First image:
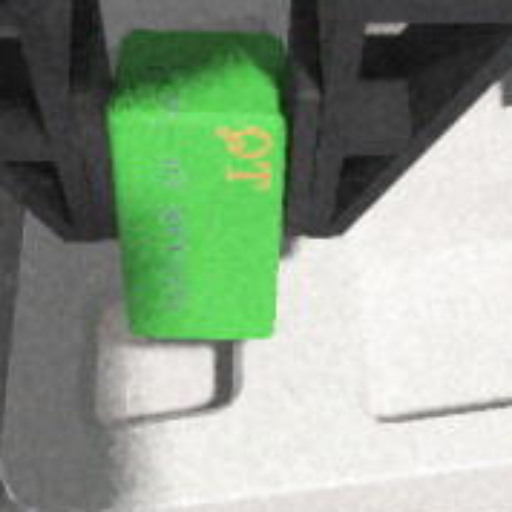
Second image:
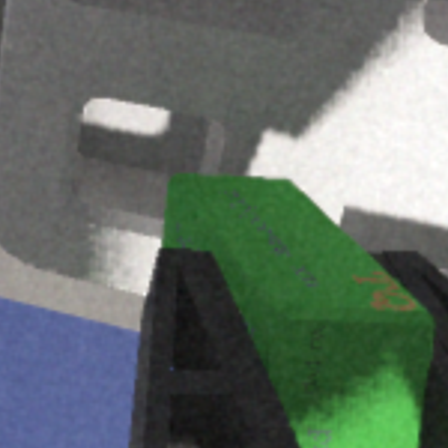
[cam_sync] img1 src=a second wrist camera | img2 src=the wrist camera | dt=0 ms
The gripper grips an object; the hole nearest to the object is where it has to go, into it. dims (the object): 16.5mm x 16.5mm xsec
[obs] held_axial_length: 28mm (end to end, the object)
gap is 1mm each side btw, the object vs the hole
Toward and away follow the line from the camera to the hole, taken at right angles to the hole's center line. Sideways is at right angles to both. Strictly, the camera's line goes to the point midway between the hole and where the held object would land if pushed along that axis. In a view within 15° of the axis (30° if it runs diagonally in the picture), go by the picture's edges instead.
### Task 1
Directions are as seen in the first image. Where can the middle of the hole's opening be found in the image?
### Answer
(159, 345)
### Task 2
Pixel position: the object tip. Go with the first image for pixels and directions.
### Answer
(204, 294)
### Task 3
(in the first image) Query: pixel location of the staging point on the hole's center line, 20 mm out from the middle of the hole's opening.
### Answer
(95, 252)
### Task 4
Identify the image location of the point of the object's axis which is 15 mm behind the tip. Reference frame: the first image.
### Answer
(202, 187)
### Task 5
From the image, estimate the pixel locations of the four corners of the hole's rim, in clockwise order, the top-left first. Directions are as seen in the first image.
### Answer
(95, 297), (228, 273), (229, 398), (87, 420)
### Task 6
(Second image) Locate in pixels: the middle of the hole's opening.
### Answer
(146, 171)
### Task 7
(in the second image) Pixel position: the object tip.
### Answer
(223, 232)
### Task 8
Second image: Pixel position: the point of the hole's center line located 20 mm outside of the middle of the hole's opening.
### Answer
(155, 281)
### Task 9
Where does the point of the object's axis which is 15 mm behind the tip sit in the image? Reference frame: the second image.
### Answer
(283, 306)
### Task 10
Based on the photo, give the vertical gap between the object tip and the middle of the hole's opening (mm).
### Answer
9
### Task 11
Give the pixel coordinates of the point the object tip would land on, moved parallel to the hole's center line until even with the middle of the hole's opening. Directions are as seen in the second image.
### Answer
(215, 185)
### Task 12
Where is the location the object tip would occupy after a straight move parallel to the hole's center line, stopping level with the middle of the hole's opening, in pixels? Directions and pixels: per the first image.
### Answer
(226, 334)
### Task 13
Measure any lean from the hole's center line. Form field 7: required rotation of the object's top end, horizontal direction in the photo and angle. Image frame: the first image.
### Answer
Left, 21°
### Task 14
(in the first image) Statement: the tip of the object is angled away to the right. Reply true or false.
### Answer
false
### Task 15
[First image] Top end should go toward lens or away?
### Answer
toward
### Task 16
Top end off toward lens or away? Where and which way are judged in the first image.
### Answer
away
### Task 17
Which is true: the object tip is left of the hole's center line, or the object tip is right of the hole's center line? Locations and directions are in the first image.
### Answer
Right
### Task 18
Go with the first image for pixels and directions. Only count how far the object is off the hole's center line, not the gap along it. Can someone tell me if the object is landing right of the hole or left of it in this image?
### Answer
It's landing right of it.
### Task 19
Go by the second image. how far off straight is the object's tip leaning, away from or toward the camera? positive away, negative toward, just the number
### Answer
+10°
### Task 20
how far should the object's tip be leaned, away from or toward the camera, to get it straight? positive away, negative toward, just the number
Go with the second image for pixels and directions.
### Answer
-10°
